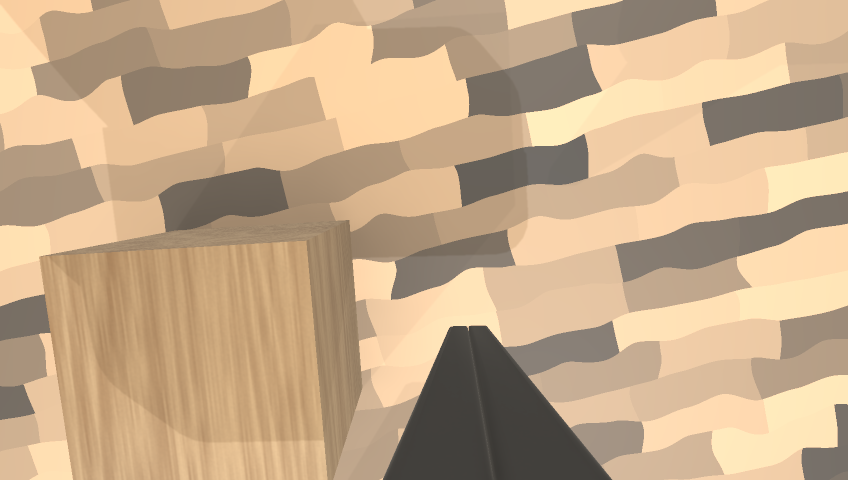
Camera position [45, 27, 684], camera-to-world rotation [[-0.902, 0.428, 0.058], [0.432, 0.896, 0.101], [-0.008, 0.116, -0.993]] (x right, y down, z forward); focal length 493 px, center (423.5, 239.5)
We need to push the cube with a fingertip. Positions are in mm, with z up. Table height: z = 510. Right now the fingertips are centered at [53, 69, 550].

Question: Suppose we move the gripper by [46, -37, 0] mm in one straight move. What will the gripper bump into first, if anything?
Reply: The cube

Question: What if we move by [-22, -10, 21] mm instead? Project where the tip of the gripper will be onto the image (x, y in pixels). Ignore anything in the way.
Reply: [544, 283]
